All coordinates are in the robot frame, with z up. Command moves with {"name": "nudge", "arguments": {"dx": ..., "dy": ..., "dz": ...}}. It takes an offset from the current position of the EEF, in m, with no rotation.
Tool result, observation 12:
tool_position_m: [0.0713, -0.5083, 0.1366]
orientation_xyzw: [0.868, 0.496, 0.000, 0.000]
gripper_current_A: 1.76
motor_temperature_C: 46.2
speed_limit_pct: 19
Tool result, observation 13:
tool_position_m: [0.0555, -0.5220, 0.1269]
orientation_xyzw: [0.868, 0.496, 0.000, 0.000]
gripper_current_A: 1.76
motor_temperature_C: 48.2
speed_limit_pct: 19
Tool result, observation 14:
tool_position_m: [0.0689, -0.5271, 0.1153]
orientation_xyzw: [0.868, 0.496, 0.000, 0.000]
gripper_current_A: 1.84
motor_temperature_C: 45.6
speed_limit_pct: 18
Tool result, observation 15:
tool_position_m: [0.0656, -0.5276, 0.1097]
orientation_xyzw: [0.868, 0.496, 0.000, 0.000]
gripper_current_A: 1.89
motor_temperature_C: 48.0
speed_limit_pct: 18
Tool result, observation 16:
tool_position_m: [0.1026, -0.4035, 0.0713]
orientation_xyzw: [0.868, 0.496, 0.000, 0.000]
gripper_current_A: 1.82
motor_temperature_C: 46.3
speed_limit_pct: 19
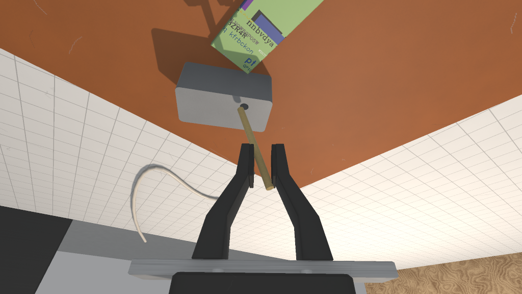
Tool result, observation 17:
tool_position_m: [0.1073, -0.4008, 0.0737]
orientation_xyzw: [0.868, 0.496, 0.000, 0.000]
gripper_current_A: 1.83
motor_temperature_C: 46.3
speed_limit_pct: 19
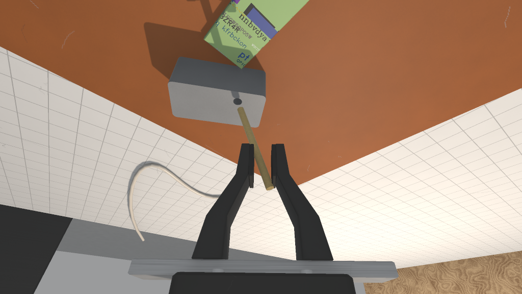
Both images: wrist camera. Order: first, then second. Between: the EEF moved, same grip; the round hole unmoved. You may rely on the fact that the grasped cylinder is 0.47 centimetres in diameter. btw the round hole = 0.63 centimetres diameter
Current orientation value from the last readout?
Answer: [0.868, 0.496, 0.000, 0.000]
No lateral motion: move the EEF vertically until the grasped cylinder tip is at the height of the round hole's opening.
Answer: {"name": "nudge", "arguments": {"dx": 0.0000, "dy": 0.0000, "dz": -0.0073}}
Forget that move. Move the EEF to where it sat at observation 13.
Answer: {"name": "nudge", "arguments": {"dx": -0.0518, "dy": -0.1212, "dz": 0.0532}}
